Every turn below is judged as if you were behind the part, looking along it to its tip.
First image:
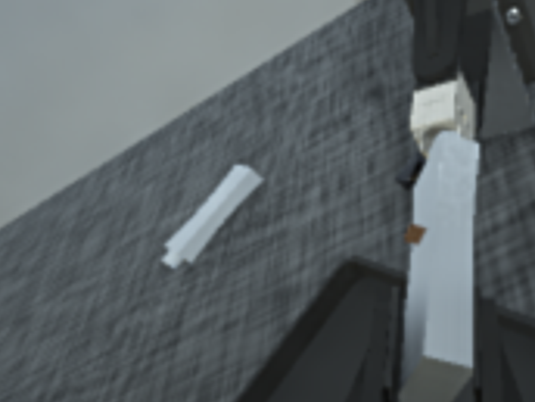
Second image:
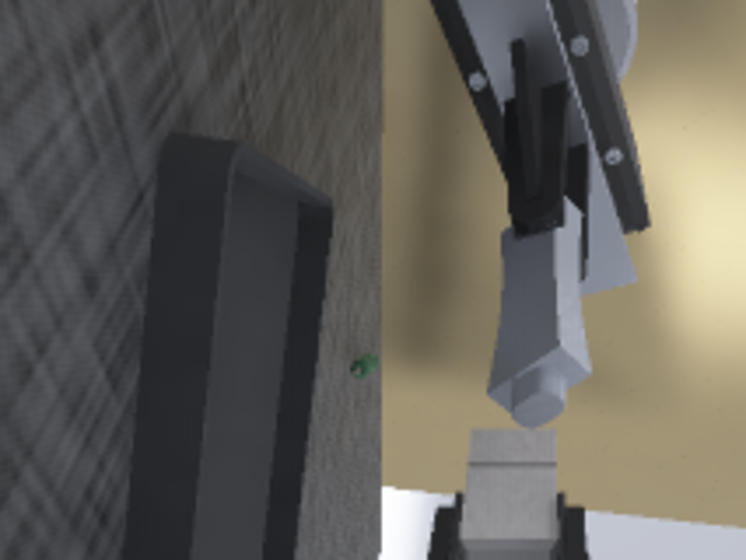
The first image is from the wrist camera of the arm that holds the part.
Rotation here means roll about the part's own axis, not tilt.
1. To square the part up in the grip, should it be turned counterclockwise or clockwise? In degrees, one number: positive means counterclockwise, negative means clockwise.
22

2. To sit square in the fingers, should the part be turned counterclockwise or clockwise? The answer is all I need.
Counterclockwise
